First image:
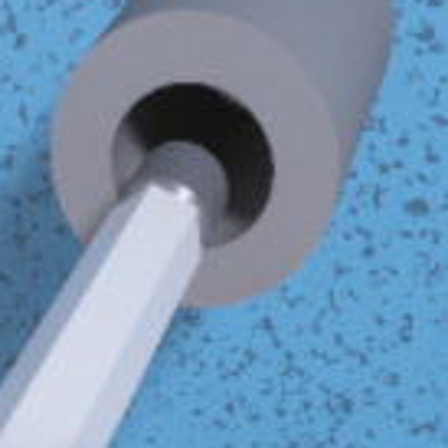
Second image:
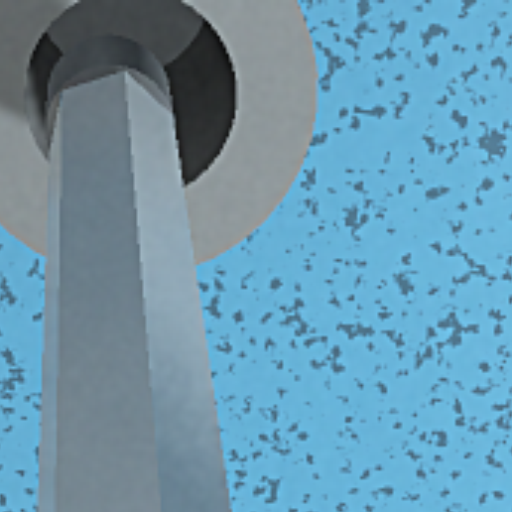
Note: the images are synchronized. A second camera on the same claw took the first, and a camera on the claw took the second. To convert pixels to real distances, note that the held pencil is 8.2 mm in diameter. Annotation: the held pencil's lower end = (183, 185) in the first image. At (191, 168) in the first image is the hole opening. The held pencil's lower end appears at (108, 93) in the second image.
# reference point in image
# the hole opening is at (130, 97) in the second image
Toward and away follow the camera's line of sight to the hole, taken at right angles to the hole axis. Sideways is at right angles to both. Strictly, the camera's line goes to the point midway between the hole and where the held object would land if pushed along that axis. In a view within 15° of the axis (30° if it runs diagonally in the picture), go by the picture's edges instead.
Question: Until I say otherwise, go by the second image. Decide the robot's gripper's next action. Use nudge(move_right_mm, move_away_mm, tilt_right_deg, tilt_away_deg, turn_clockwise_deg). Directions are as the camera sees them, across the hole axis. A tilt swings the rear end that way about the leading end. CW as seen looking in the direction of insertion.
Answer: nudge(1.5, 0.4, 0, 0, 0)
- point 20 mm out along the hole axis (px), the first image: (132, 273)
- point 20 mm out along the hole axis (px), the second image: (138, 189)
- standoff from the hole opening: 0.2 mm
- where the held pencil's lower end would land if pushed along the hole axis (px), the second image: (108, 92)
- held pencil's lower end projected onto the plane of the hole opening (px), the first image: (184, 184)
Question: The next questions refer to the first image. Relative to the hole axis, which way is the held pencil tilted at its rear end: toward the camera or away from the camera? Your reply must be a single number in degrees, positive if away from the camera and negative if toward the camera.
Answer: 0
